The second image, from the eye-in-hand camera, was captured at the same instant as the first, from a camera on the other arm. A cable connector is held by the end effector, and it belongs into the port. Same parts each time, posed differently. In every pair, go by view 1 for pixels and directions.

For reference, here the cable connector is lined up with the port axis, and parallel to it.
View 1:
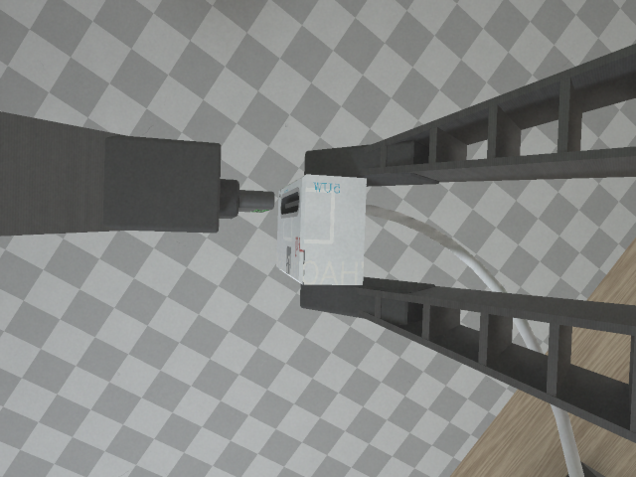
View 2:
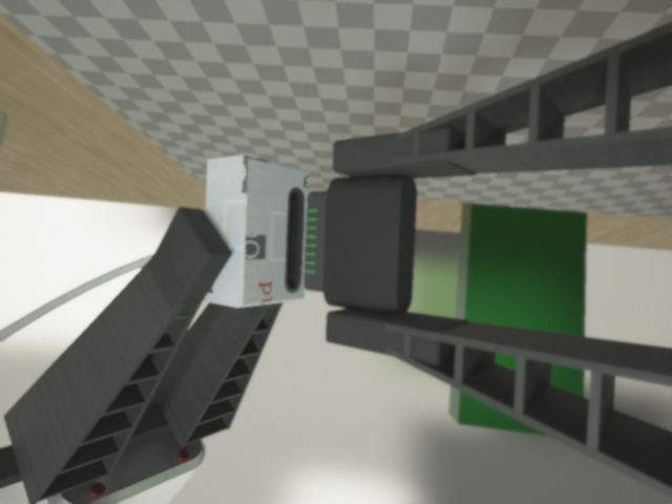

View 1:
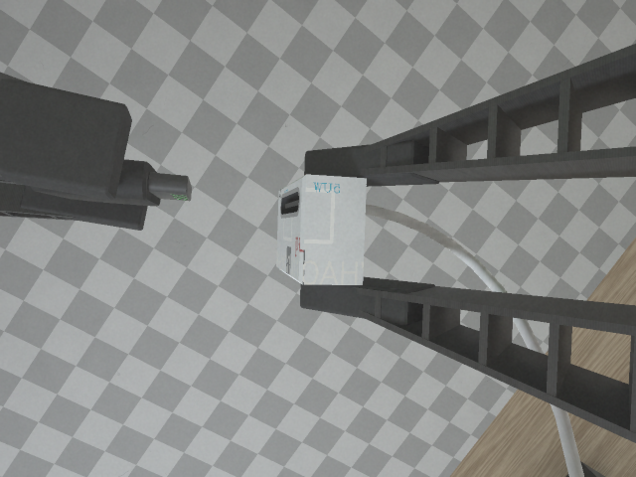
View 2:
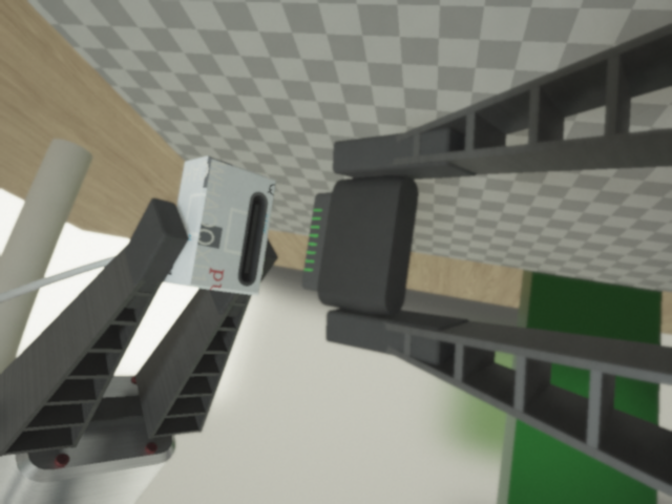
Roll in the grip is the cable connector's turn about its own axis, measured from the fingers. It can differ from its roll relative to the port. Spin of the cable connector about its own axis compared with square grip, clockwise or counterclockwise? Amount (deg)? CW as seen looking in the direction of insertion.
clockwise, 9°
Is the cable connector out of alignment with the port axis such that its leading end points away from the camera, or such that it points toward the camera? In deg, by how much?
away, 1°
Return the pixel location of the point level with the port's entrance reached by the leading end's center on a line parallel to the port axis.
(289, 195)

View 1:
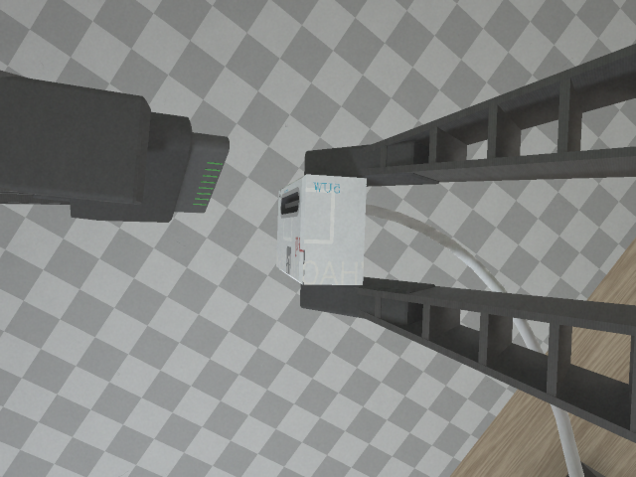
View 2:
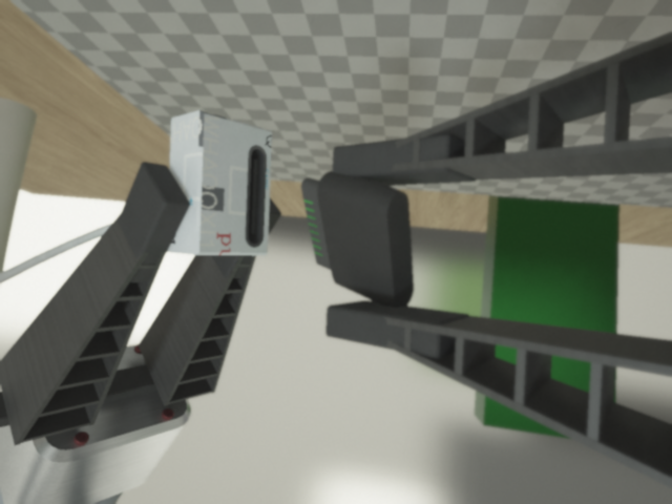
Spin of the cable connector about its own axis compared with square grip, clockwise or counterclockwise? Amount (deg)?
counterclockwise, 31°
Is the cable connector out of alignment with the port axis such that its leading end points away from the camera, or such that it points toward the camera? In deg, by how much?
away, 14°
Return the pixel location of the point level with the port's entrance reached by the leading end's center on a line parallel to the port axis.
(294, 183)

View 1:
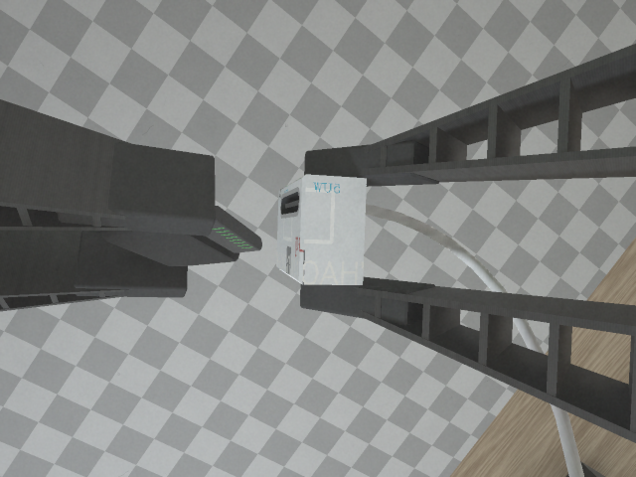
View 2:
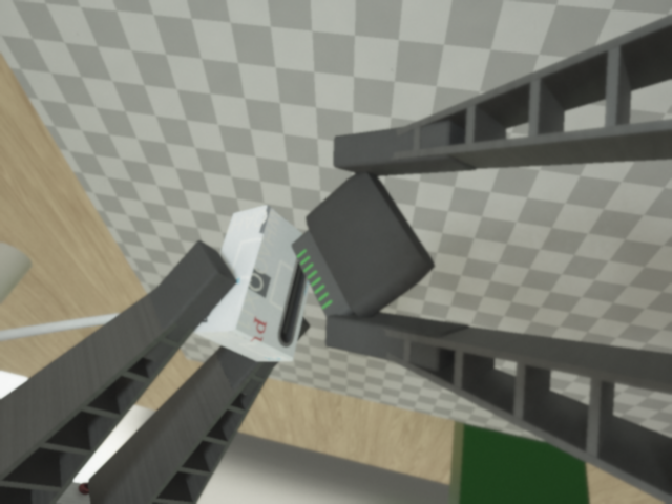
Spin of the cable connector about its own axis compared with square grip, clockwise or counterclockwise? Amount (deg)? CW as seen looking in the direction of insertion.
clockwise, 11°
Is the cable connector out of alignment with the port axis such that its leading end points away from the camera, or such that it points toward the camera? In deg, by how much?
toward, 29°
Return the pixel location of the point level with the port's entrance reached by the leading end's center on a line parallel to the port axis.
(288, 231)
